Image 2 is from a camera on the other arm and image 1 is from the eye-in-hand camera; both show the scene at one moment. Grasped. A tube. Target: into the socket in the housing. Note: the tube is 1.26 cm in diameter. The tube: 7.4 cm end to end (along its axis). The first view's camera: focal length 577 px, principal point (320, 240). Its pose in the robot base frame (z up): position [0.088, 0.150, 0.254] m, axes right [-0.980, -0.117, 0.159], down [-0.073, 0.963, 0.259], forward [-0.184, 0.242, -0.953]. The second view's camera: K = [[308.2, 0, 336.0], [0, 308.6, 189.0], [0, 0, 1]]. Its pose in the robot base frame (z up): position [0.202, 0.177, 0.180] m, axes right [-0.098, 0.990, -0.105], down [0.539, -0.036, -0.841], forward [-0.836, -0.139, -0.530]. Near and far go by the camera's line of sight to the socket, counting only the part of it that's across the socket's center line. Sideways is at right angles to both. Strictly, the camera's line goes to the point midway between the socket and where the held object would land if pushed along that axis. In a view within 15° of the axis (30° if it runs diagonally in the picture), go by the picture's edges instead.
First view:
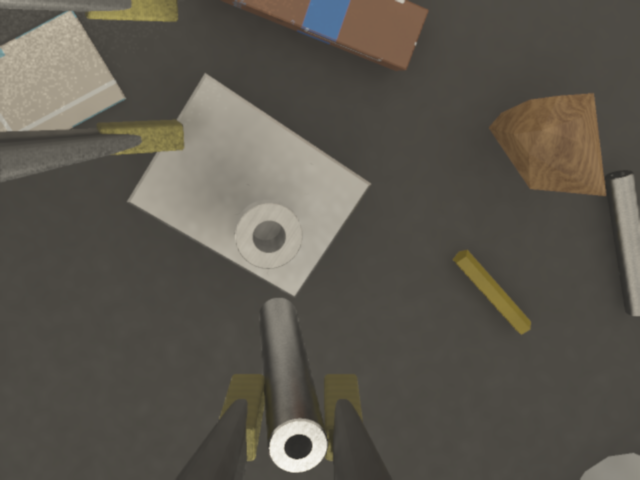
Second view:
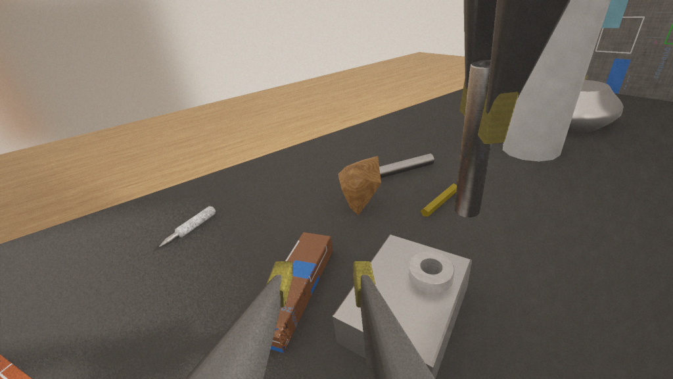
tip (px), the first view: (278, 315)
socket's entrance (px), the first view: (269, 236)
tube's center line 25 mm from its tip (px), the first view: (282, 347)
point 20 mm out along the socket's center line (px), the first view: (273, 251)
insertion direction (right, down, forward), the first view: [-0.16, -0.26, 0.95]
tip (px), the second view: (466, 209)
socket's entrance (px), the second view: (431, 266)
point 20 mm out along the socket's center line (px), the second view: (433, 241)
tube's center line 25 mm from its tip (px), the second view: (472, 169)
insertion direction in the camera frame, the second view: [0.11, 0.84, 0.53]
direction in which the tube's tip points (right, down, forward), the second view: [0.12, 0.82, 0.56]
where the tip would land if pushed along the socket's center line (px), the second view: (458, 264)
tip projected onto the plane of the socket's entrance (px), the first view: (268, 276)
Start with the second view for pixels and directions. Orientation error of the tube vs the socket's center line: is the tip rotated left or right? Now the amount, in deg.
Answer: 0 degrees
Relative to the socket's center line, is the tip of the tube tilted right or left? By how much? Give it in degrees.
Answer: 0 degrees
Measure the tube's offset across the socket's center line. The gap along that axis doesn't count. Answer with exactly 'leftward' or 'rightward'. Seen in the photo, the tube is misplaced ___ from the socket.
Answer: rightward
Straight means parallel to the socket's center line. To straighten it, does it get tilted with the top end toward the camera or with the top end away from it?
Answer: Top away
